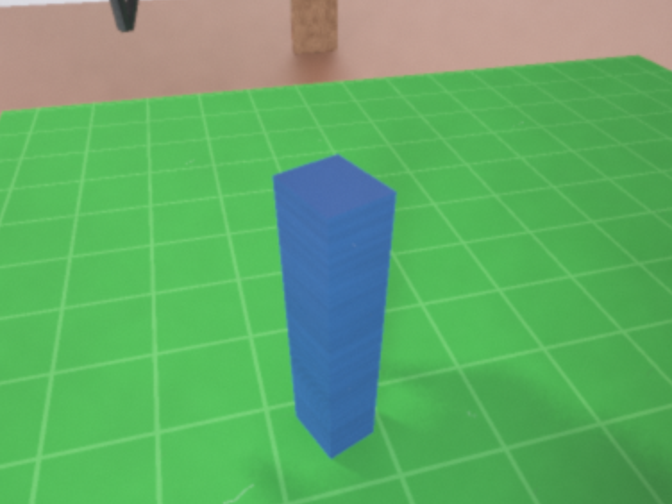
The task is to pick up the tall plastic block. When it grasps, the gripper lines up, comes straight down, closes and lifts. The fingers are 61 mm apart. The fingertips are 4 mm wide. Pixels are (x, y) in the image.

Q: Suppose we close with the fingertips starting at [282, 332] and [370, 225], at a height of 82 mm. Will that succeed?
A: Yes
